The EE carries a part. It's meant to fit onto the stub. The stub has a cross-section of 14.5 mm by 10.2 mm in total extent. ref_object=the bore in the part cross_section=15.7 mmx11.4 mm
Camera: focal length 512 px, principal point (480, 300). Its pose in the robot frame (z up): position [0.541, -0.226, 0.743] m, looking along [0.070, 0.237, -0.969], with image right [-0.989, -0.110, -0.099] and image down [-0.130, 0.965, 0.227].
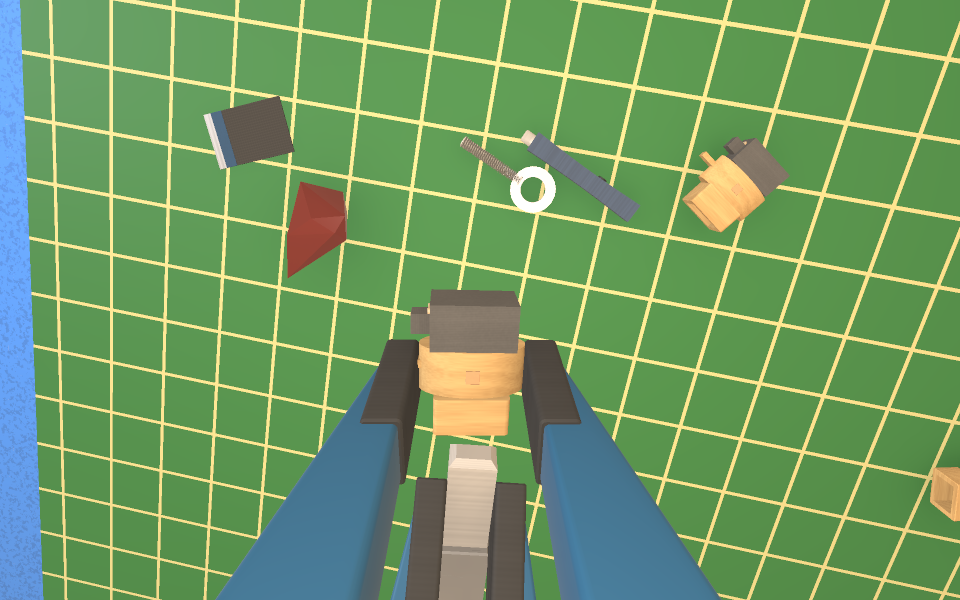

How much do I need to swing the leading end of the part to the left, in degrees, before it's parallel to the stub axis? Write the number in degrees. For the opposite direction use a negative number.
+3

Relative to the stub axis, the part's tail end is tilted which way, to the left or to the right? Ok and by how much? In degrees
left, 3 degrees

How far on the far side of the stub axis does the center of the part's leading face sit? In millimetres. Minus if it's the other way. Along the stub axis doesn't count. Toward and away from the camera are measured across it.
+0.6

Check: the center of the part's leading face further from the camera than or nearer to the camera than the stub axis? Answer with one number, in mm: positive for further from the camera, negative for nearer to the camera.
+0.6

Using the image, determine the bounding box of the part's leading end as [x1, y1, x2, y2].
[432, 405, 508, 436]

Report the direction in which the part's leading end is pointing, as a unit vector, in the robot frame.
[-0.06, 0.99, -0.08]

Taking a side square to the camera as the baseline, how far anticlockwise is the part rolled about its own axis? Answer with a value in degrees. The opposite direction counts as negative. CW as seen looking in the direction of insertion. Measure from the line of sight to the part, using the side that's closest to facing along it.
+4

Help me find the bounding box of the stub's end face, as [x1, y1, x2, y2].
[456, 443, 491, 460]

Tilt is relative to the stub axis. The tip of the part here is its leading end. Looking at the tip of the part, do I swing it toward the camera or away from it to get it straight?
Away

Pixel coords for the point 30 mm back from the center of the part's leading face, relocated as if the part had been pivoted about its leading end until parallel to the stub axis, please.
(478, 329)

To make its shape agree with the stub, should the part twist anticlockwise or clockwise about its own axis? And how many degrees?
clockwise, 2 degrees

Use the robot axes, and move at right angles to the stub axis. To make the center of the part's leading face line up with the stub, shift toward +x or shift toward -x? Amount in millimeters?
-x, 2.3 mm

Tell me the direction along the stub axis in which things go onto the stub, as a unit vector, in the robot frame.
[0.00, 0.98, -0.18]

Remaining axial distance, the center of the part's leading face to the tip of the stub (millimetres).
11.1 mm

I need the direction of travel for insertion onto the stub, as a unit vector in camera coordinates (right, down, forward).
[-0.09, 0.91, 0.41]

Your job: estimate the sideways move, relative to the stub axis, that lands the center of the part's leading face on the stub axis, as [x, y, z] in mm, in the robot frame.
[-2.3, 0.1, 0.5]

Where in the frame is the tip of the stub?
(473, 451)

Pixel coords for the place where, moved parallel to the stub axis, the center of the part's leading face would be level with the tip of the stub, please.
(466, 449)

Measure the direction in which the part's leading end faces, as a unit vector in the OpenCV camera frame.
[-0.04, 0.95, 0.31]

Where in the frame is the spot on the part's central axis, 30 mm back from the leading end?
(473, 324)

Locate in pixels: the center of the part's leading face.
(469, 419)

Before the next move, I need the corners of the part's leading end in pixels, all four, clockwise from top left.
(434, 405), (502, 405), (508, 436), (432, 436)

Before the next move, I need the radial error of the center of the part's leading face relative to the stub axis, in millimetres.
2.4 mm
